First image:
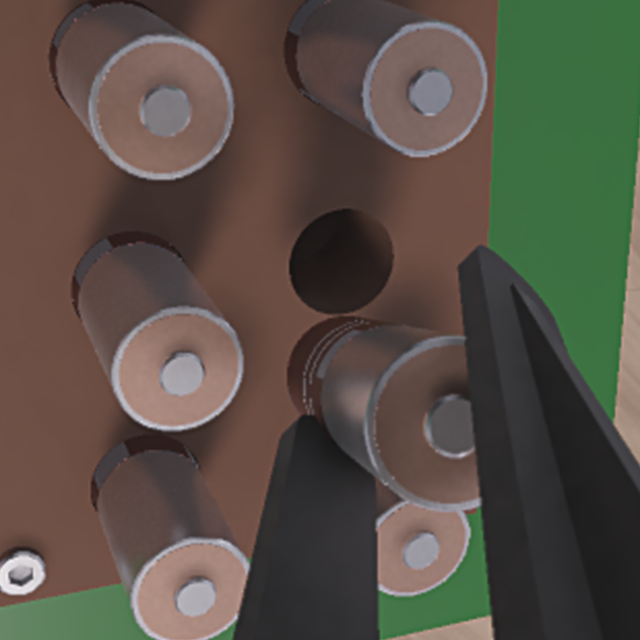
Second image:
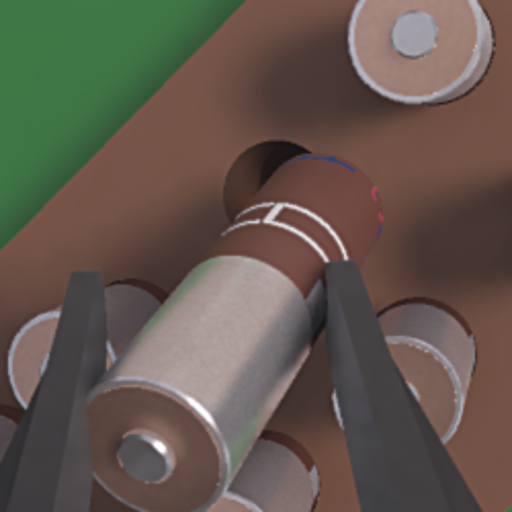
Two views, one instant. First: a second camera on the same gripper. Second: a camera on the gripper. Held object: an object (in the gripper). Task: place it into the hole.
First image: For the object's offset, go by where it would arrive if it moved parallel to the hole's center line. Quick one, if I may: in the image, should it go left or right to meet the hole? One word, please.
right
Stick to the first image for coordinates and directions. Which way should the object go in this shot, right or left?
It should go right.
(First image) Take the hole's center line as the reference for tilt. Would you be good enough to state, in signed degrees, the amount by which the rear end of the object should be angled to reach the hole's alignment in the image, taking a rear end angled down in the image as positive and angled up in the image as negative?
+19°
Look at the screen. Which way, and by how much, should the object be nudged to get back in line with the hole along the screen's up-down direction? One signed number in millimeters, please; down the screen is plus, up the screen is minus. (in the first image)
-7.0 mm
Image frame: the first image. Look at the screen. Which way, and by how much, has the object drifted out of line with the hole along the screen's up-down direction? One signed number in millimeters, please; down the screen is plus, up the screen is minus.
+7.0 mm
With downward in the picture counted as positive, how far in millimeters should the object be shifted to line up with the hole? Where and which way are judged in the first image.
-7.0 mm
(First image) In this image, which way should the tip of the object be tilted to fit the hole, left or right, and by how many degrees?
Left, 8 degrees
